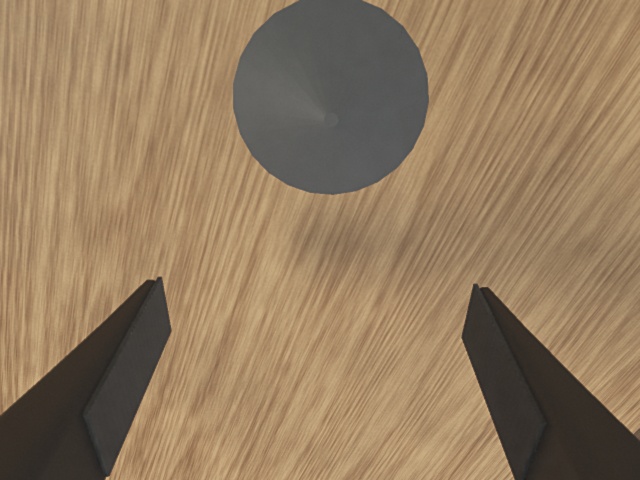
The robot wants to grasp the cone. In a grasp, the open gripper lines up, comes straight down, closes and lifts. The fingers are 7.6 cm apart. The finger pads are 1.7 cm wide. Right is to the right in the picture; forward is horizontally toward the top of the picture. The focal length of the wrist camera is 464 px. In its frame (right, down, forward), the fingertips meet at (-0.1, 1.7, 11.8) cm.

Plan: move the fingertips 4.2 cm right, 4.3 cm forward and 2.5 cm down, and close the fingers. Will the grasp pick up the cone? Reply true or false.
false

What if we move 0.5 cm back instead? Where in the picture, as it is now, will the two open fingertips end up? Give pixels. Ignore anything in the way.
(170, 318) and (464, 325)

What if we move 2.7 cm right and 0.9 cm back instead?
(274, 332) and (563, 339)

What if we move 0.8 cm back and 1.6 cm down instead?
(187, 293) and (448, 298)

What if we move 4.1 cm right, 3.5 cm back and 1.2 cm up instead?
(327, 436) and (610, 442)
